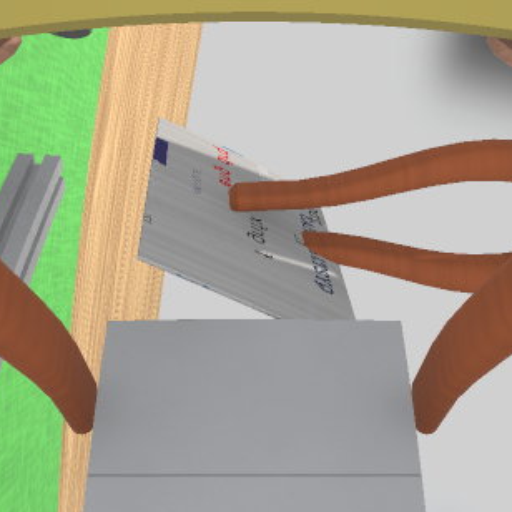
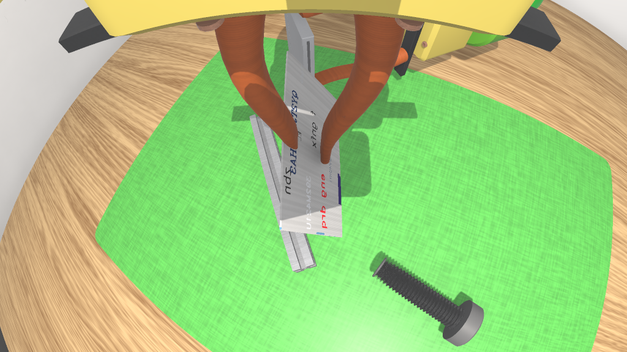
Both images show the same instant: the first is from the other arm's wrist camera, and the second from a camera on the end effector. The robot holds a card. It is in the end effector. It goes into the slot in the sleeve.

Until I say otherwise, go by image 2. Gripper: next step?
Swing the card's rear end 16 degrees to the right, pivoting on its tip. Twist it 30 degrees clockwise, as seen from its rear end. Shift the card 2 mm to the left. Then push it straight in.
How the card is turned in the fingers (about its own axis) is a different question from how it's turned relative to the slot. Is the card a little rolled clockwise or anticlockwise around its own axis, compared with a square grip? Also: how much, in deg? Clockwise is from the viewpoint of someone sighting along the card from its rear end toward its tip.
31 degrees anticlockwise
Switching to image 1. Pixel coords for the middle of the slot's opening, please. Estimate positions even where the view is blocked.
[254, 327]
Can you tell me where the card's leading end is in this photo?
[258, 309]
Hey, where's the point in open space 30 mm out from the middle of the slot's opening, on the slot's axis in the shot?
[254, 227]
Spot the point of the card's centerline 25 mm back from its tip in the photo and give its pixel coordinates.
[251, 250]
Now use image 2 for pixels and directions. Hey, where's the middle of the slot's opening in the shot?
[309, 76]
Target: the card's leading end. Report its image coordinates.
[314, 77]
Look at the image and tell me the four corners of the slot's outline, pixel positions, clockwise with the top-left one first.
[306, 42], [309, 42], [311, 102], [309, 103]
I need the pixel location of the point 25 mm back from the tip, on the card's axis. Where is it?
[315, 115]
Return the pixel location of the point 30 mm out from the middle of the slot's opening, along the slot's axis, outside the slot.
[325, 117]
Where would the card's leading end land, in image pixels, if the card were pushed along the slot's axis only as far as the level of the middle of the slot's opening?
[313, 74]
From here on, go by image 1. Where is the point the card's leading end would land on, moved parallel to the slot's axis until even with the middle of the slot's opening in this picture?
[258, 320]
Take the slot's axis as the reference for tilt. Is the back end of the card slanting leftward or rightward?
It slants leftward.
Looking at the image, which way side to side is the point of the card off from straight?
Right
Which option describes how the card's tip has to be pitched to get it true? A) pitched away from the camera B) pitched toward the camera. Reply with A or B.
A
